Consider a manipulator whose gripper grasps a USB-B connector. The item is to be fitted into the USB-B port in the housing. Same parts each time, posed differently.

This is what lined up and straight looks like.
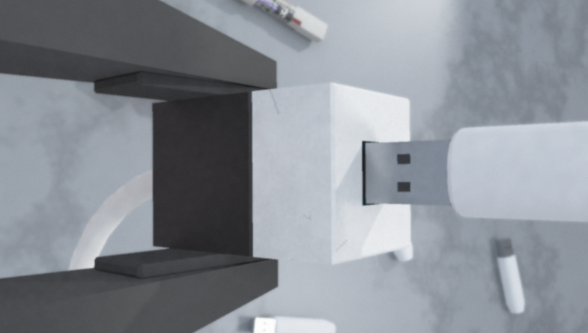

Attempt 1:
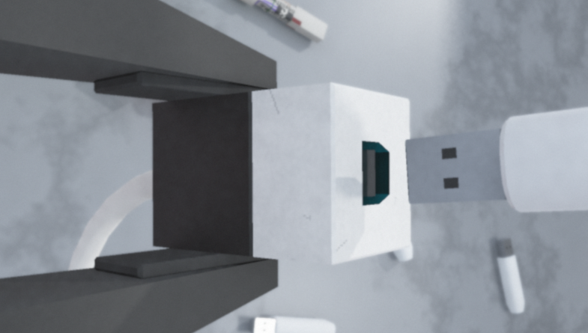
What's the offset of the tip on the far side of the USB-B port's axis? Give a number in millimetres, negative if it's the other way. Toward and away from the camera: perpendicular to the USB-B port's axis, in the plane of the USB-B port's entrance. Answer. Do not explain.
-1
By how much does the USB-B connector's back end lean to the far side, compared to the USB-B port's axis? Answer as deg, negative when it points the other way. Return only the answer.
0
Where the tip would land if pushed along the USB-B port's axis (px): [371, 172]
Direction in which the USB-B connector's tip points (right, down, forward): [-0.79, 0.08, 0.61]

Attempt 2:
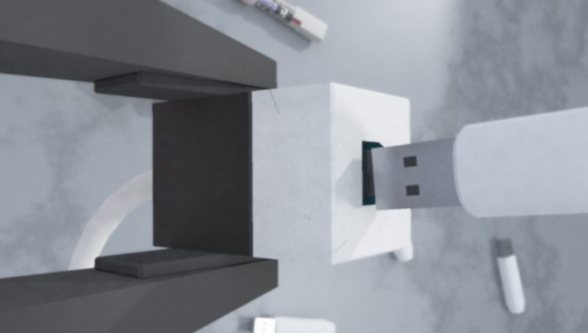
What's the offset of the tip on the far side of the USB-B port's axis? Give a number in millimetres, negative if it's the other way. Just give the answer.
-1
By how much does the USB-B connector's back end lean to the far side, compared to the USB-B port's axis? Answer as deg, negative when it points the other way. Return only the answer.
-5
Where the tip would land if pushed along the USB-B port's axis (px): [372, 179]
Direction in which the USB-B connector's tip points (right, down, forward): [-0.73, 0.10, 0.67]

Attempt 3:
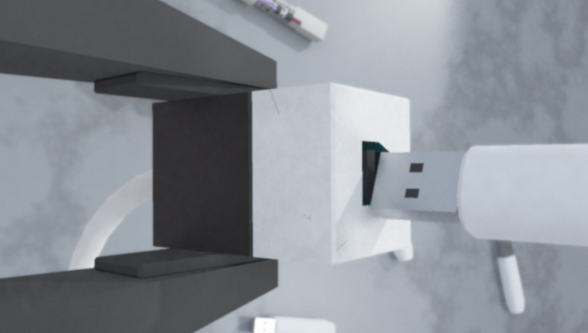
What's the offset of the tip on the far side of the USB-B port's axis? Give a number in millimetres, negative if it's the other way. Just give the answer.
1
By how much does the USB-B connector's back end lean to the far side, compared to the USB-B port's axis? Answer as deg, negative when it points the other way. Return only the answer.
1
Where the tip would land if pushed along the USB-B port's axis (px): [380, 189]
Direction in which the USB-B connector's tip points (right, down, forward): [-0.80, 0.00, 0.59]

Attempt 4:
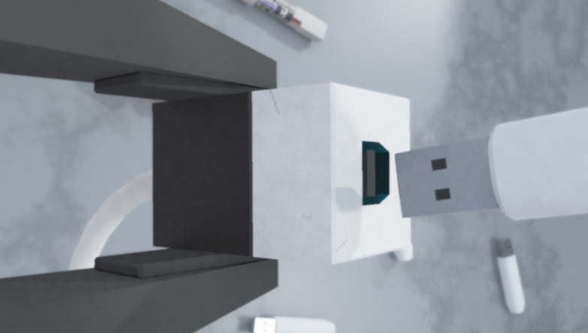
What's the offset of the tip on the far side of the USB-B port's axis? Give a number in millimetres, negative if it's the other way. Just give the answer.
-3
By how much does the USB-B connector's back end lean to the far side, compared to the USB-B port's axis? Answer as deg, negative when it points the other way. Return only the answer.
-1
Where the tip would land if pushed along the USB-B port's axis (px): [365, 186]
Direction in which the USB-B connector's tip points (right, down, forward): [-0.78, 0.15, 0.61]

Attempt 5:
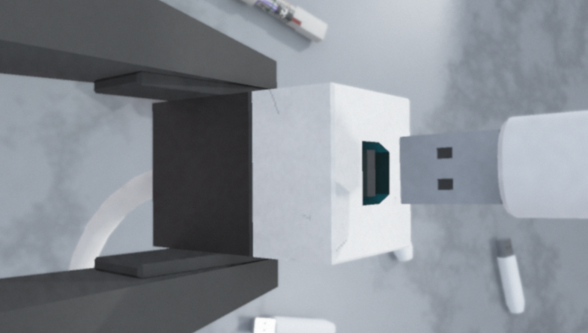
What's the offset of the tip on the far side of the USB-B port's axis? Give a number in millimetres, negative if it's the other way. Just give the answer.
-5
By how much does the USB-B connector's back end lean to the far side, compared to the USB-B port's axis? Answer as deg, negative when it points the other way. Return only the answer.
0
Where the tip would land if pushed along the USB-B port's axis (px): [357, 171]
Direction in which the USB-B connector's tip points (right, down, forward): [-0.79, 0.04, 0.61]
